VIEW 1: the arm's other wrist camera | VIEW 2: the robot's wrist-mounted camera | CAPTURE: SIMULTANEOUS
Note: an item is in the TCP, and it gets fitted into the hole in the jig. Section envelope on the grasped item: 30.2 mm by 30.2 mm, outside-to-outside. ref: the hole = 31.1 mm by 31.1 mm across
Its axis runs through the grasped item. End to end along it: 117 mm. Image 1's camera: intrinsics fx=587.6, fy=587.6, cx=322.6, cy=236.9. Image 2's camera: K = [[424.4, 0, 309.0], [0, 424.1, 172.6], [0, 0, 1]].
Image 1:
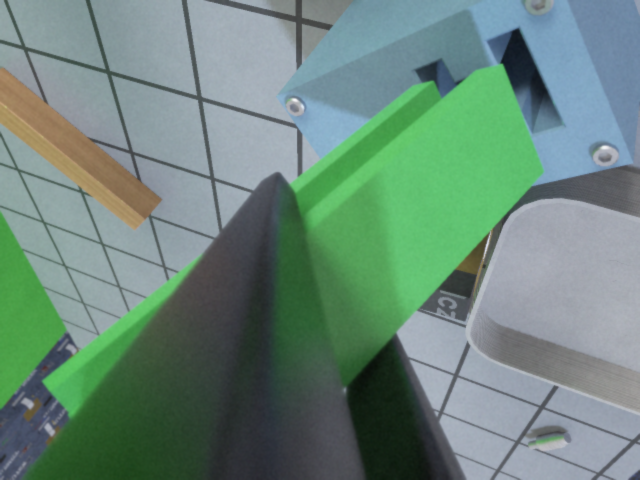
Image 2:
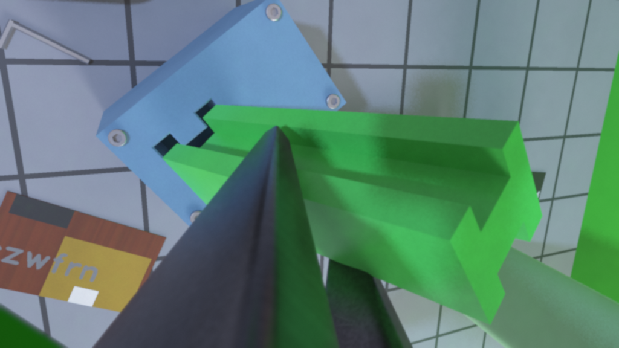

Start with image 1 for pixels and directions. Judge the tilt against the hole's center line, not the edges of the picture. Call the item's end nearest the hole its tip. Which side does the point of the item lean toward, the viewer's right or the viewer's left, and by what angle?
The viewer's right, 19°
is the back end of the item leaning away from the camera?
yes
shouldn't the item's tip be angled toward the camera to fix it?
no
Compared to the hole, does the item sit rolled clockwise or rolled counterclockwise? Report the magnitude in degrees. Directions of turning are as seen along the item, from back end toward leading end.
0°
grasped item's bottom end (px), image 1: (475, 126)
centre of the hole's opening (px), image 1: (487, 98)
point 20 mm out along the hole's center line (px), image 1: (470, 140)
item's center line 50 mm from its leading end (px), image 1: (354, 238)
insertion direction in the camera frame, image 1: [0.39, -0.69, 0.61]
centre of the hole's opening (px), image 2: (207, 150)
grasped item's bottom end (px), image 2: (213, 157)
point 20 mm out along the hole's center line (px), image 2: (216, 161)
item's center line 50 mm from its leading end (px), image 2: (293, 176)
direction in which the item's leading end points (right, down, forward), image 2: [-0.67, -0.15, 0.73]
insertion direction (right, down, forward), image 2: [-0.39, -0.26, 0.88]
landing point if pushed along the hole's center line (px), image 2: (207, 150)
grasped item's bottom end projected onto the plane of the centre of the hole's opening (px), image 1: (487, 98)
